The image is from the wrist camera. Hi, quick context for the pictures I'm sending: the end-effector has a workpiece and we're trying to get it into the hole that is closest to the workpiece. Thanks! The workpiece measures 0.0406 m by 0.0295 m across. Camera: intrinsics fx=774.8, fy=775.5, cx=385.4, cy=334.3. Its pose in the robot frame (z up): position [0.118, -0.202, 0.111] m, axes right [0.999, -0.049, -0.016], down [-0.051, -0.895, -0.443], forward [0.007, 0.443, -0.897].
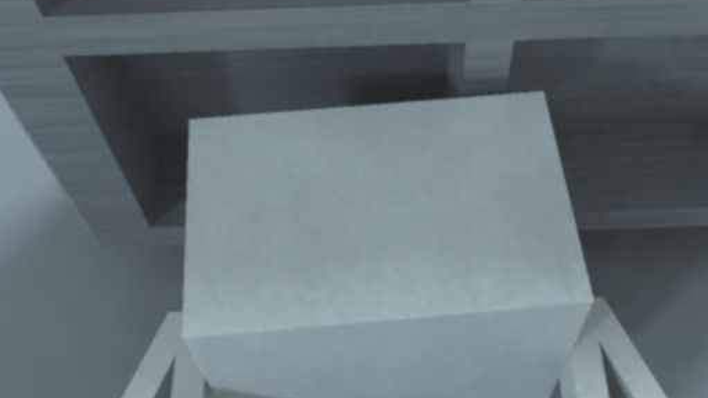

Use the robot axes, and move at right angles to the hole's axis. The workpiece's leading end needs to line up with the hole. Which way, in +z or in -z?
+z

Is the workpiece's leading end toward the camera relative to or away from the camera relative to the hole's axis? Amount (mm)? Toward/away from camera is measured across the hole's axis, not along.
away, 4.1 mm

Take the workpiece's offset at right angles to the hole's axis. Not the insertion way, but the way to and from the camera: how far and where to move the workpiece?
4.1 mm closer to the camera

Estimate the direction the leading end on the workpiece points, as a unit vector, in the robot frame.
[-0.04, 1.00, -0.01]

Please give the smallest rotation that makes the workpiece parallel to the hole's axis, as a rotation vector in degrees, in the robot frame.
[0, 0, -3]

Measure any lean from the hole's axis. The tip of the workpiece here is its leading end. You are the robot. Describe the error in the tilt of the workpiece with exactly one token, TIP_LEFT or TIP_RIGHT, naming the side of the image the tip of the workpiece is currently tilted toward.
TIP_LEFT

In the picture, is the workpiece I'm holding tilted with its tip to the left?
Yes

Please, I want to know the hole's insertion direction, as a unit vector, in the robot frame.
[0.02, 1.00, 0.00]

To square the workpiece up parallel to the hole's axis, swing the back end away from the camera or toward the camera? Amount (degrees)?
away, 1°

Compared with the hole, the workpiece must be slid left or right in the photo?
Left

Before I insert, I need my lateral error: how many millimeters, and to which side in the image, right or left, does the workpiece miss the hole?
11.2 mm, right

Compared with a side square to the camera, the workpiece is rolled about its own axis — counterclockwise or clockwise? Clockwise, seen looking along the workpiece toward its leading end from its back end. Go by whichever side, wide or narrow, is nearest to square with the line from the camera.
clockwise
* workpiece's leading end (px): [371, 184]
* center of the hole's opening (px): [284, 148]
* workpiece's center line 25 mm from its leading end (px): [388, 356]
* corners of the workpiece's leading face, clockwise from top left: [189, 118], [543, 90], [510, 235], [238, 258]
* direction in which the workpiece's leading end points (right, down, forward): [-0.09, -0.89, 0.45]
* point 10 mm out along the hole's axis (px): [282, 213]
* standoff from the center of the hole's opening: 2.4 mm
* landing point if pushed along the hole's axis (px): [371, 170]
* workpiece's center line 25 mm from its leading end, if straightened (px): [376, 358]
